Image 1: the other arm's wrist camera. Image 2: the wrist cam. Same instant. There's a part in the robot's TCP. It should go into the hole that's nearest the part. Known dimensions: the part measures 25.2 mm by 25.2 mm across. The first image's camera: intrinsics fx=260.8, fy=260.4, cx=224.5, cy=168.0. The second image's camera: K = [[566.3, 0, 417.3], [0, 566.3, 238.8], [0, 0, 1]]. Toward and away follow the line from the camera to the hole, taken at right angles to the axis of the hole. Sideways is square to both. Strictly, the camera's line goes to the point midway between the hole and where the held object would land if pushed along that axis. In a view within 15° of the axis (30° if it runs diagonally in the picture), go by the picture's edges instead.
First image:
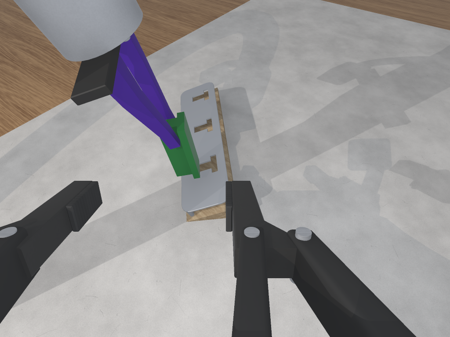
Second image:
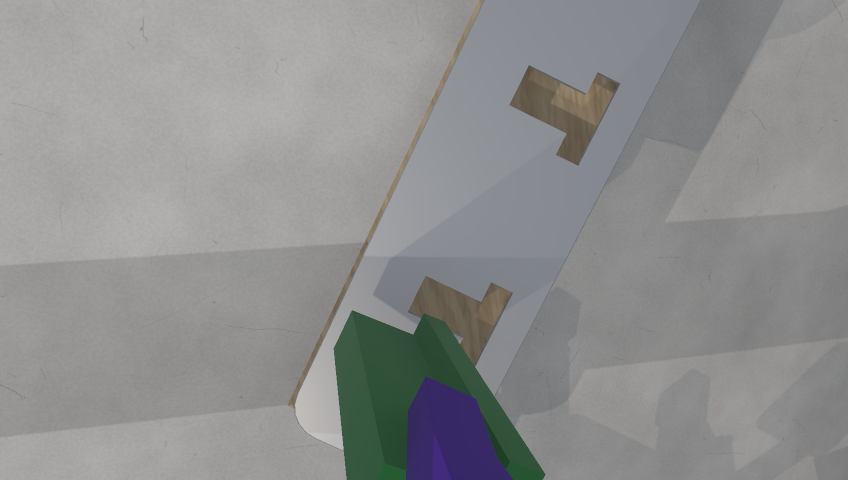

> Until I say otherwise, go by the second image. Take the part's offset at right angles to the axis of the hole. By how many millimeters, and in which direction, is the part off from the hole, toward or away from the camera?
5 mm away from the camera

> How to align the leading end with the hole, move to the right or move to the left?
right

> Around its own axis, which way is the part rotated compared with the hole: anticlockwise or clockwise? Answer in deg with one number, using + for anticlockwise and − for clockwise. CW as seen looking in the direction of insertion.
0

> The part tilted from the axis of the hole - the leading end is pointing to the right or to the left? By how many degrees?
left, 11°

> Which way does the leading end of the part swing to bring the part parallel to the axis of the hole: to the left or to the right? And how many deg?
right, 11°

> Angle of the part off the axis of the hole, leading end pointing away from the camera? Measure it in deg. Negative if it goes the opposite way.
-5
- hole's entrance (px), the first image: x=206, y=165
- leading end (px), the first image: x=188, y=170
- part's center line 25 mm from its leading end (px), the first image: x=182, y=155
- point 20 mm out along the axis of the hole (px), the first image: x=199, y=155
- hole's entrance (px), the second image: x=455, y=312
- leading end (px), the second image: x=384, y=345
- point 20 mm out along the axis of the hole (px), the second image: x=459, y=331
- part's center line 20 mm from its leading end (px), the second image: x=395, y=378
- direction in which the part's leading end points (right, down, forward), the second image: [-0.18, -0.21, 0.96]
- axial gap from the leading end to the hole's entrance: 16 mm
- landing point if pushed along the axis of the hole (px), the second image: x=388, y=329
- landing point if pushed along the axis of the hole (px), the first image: x=194, y=178
